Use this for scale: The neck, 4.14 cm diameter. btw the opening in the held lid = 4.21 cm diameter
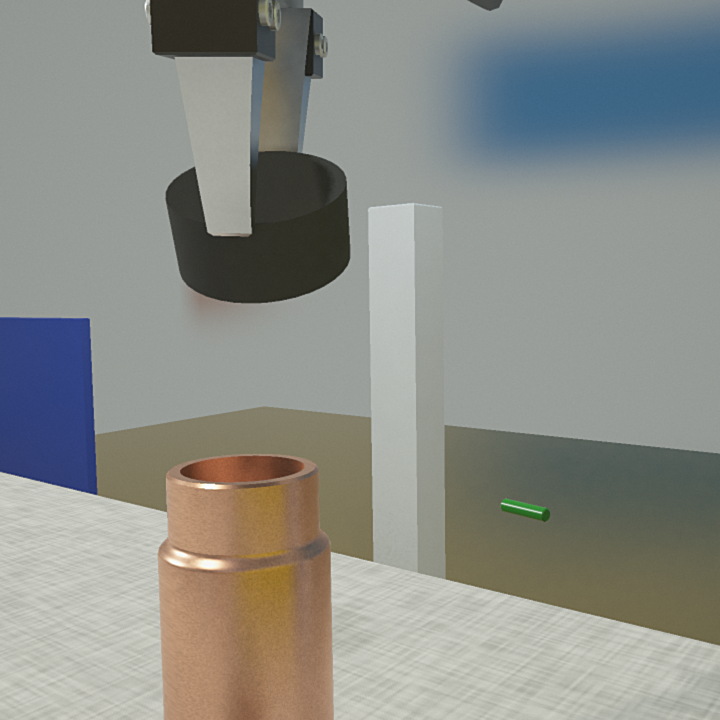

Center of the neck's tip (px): (243, 468)
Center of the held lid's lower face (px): (265, 259)
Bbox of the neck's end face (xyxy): [168, 453, 315, 484]
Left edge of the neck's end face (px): (169, 471)
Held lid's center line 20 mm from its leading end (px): (256, 188)
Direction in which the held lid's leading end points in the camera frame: [0.05, 0.81, 0.58]
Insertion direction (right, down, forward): [0.02, 1.00, 0.08]
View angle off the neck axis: 78°
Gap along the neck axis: 56.5 mm
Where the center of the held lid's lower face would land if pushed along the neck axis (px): (270, 470)
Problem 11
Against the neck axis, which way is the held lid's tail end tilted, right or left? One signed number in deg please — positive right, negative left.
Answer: -5
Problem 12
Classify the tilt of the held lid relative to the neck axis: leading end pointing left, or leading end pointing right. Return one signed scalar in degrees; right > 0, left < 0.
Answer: 5
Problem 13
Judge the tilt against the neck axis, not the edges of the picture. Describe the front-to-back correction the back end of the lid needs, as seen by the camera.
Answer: Leaning away from the camera
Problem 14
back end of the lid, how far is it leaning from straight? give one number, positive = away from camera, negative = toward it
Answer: -30°
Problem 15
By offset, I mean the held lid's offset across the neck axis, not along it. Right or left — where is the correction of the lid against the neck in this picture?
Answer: Left
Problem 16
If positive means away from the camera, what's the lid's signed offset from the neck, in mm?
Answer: -4.1 mm
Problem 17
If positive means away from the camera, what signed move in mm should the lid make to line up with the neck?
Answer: +4.1 mm
